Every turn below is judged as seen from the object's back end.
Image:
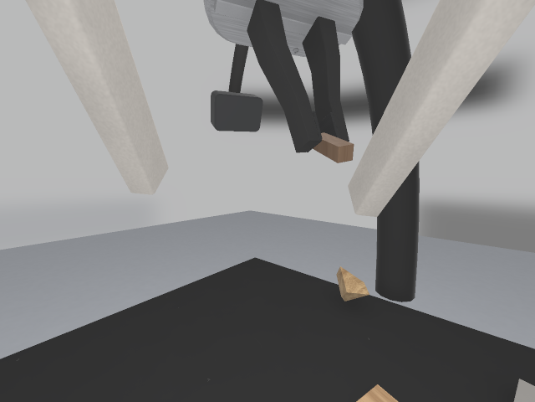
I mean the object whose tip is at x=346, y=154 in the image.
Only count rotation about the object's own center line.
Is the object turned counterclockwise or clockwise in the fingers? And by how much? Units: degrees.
12 degrees clockwise
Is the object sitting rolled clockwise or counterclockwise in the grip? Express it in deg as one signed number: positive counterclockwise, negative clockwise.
-12
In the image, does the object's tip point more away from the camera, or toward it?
toward
